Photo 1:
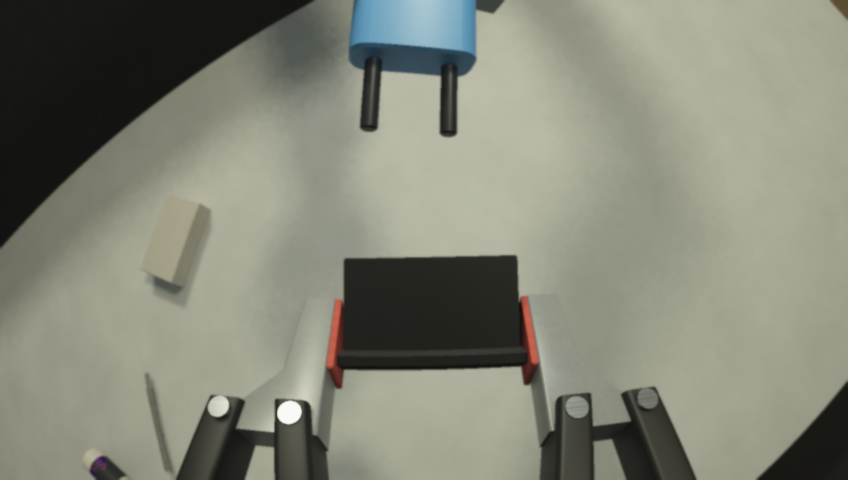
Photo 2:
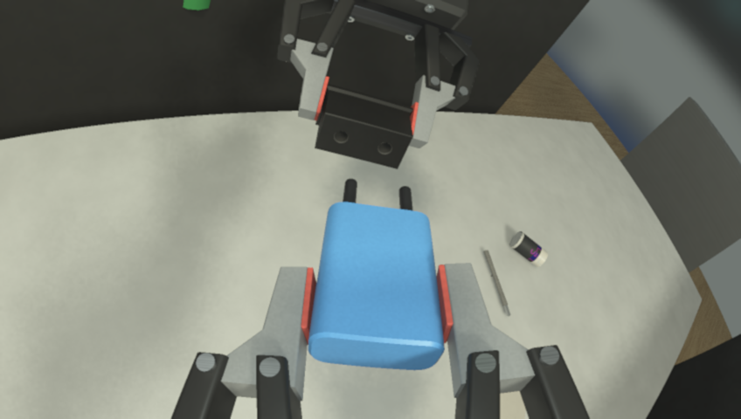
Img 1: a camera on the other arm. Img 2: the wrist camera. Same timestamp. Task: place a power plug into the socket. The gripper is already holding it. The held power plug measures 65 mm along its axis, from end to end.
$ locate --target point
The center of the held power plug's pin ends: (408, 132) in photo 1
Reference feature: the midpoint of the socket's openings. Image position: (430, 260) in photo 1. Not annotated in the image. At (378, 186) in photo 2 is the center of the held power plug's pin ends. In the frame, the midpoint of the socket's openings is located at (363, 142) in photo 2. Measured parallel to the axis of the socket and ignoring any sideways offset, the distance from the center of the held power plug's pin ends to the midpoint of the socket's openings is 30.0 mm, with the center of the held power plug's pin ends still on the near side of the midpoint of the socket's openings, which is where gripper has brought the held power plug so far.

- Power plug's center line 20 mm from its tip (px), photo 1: (412, 58)
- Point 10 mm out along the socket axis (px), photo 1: (429, 217)
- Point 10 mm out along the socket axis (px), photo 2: (363, 157)
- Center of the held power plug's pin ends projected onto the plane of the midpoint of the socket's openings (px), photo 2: (376, 138)
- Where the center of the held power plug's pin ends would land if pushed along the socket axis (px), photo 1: (410, 259)
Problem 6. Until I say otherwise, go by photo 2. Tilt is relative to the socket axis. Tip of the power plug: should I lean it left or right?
Left.
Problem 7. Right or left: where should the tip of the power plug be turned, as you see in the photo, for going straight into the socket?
left
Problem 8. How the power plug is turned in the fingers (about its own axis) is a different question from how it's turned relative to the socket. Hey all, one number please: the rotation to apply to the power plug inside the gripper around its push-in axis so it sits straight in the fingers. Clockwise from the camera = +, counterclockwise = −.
-10.1°
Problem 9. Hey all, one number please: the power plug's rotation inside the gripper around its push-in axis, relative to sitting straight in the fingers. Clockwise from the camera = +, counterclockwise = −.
10.1°
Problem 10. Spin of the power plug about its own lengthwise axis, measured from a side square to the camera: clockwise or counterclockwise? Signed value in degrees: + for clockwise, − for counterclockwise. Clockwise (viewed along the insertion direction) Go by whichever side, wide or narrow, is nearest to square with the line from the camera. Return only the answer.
9.0
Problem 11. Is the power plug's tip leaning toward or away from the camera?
It's leaning away from the camera.
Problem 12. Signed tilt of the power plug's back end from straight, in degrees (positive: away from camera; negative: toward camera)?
-3.8°
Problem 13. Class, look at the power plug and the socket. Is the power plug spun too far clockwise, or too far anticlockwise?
anticlockwise
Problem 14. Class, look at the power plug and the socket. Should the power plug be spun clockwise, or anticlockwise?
clockwise
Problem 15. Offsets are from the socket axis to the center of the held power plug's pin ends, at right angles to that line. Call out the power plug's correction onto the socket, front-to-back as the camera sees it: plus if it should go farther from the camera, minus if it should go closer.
+2.2 mm
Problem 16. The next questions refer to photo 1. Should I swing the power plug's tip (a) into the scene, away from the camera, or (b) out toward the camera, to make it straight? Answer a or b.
b
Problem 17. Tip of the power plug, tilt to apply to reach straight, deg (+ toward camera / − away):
3.1°
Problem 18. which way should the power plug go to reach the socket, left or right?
right
